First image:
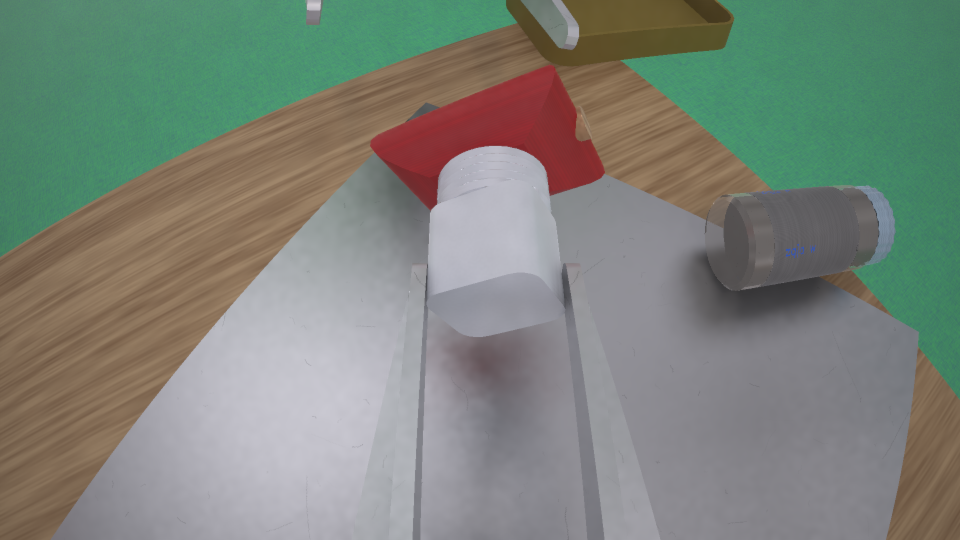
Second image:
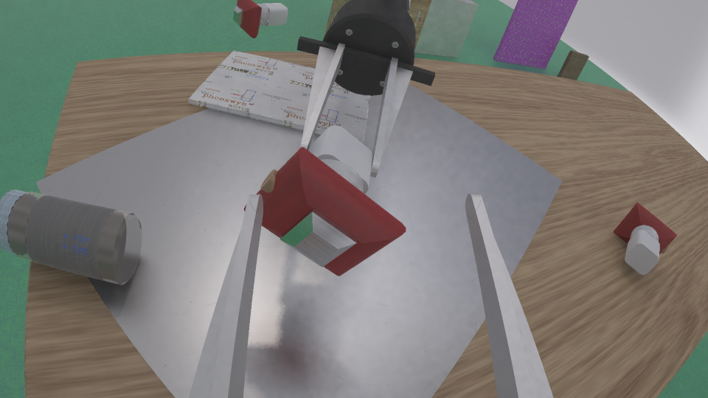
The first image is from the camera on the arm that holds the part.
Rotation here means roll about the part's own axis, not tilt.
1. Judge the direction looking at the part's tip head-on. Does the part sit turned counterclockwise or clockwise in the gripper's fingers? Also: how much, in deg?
28 degrees clockwise

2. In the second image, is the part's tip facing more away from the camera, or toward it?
toward
